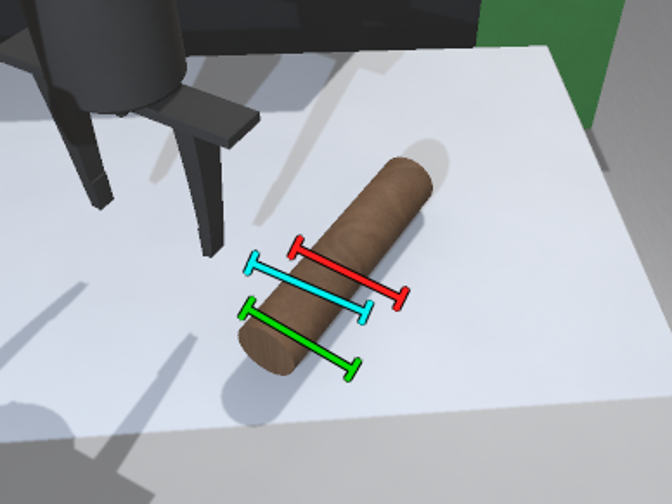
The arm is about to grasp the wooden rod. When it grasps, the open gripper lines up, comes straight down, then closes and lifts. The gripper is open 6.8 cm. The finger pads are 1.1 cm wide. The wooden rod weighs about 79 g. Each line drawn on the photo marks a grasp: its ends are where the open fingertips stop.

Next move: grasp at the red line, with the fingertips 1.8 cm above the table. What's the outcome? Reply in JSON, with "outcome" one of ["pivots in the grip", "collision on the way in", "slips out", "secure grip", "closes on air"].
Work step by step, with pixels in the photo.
Open fingertips: (295, 247) and (401, 298)
Way in: clear.
The fingers overlap it by 1.5 cm from their tips.
Width at the pads: 3.4 cm
Once gripped, the pads press on it about 5° from head-on.
Weight: about 79 g
Center of mass: (344, 256), 1.0 cm horizontally from the middle of where it's gripped
The pads can hold that.
Answer: {"outcome": "secure grip"}
